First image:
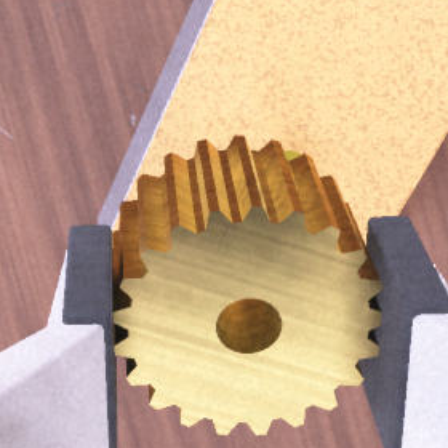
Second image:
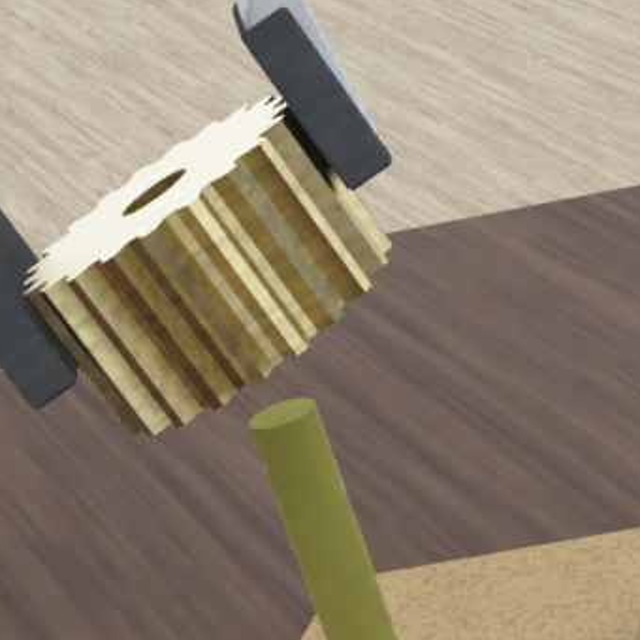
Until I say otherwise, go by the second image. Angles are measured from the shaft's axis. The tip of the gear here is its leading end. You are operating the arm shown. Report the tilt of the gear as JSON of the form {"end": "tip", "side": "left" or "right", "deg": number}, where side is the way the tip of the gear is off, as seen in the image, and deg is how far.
{"end": "tip", "side": "right", "deg": 16}
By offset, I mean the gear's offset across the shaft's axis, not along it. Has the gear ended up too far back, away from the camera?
No
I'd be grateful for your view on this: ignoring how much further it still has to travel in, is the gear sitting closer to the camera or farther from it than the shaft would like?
closer
